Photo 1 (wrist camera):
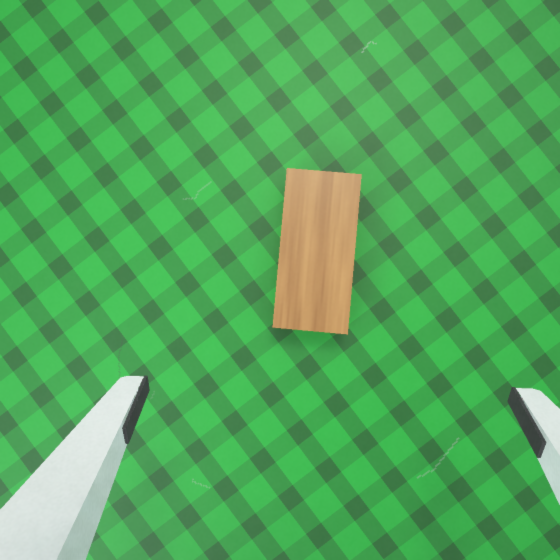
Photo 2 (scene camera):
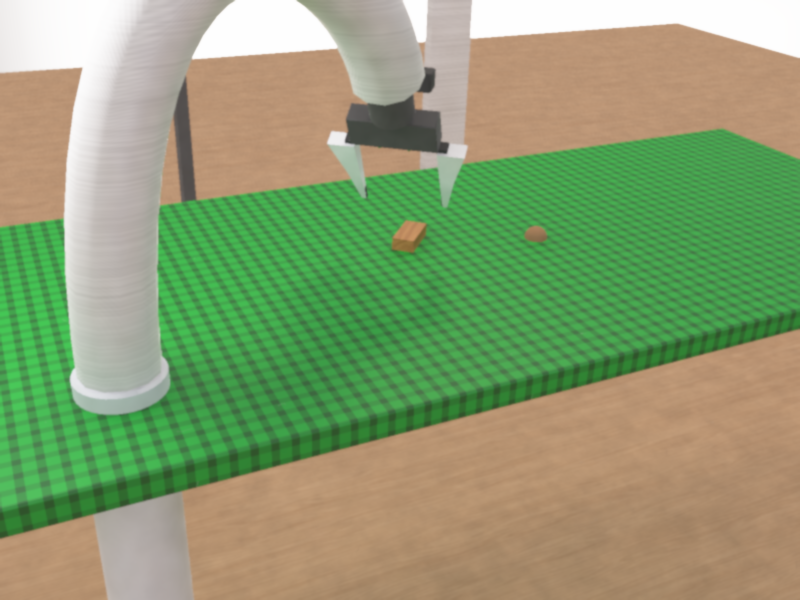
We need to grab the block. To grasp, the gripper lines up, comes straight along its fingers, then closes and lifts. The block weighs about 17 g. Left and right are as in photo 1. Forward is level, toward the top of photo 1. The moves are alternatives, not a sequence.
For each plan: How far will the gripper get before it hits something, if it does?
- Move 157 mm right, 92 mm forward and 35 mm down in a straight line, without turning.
All the way
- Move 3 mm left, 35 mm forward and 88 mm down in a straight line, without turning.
About 78 mm
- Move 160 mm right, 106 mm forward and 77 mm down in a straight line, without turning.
About 193 mm
